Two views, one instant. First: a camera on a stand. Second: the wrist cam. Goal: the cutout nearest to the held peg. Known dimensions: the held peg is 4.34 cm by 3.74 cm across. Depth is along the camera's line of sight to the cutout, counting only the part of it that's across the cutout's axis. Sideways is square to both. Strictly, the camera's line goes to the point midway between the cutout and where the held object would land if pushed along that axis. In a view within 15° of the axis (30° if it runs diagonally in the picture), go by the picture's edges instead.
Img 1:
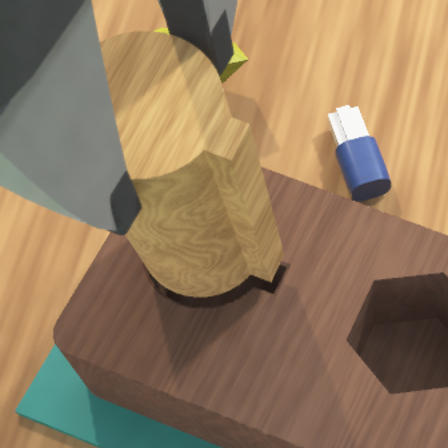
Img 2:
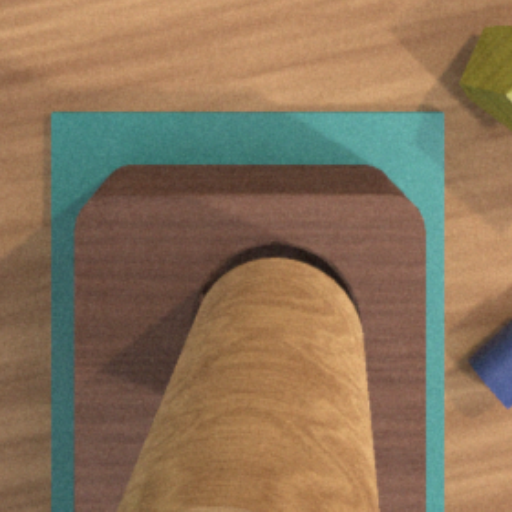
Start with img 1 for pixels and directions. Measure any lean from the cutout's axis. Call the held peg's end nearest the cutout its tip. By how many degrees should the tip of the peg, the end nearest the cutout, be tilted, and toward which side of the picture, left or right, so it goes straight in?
3° to the left
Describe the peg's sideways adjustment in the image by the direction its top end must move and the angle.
Right, 3°
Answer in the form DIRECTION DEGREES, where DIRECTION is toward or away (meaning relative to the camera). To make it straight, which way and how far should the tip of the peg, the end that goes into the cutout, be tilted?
toward 6
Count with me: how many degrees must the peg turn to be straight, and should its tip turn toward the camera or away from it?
6 degrees, toward the camera.
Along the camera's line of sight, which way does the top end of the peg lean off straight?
Toward the camera
